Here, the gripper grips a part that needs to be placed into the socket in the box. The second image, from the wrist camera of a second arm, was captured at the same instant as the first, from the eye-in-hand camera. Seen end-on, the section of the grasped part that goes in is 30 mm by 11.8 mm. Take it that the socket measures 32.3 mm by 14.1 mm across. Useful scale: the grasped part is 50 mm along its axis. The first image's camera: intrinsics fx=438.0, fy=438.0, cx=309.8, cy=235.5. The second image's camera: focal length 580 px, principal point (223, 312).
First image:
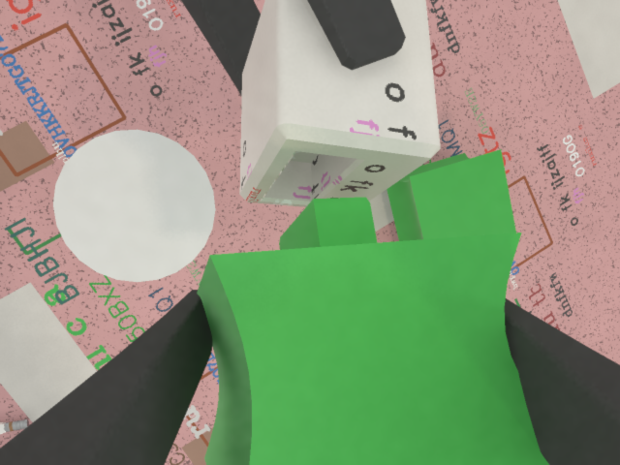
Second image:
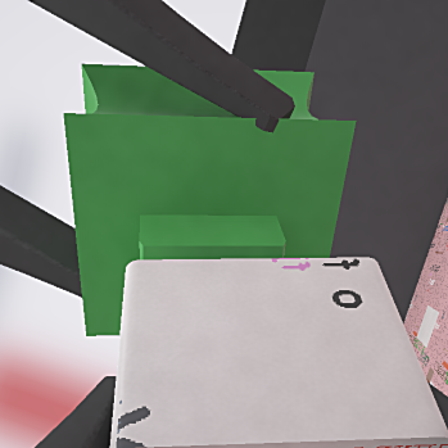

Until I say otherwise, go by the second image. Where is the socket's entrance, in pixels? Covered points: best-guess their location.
(256, 306)

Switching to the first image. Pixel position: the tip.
(318, 219)

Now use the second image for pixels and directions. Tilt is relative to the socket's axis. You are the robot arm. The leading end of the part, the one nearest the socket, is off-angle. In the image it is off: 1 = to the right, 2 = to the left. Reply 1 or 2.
1

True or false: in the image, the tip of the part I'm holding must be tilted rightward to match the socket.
False

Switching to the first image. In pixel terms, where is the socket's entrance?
(306, 183)

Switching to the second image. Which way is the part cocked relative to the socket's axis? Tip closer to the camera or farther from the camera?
closer

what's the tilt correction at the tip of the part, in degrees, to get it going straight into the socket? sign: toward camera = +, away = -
-6°

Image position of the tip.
(213, 269)

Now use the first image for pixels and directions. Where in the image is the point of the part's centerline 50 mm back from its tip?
(353, 457)

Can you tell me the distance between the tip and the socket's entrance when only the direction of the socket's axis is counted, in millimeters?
12 mm

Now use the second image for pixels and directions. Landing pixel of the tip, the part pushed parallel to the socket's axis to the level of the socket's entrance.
(216, 307)

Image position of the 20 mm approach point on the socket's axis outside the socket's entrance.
(246, 244)

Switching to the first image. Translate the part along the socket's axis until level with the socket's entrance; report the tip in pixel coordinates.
(316, 171)

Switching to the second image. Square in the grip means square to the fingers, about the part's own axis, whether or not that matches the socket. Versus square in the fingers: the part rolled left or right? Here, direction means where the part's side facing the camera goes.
left

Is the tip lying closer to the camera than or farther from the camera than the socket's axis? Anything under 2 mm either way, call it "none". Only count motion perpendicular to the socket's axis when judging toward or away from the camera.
none

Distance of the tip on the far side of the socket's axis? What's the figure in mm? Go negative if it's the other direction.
-1

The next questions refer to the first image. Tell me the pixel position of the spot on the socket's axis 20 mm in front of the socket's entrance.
(307, 261)

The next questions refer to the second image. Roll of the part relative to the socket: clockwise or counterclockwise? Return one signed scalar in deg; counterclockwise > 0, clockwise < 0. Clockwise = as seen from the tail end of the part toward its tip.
2

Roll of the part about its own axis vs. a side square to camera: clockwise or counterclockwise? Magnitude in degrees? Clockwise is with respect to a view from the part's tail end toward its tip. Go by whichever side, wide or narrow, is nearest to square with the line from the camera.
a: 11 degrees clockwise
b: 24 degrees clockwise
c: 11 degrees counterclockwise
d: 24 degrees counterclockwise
c

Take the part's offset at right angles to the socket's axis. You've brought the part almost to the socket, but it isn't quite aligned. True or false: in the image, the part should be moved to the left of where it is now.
False

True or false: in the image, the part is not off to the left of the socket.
False
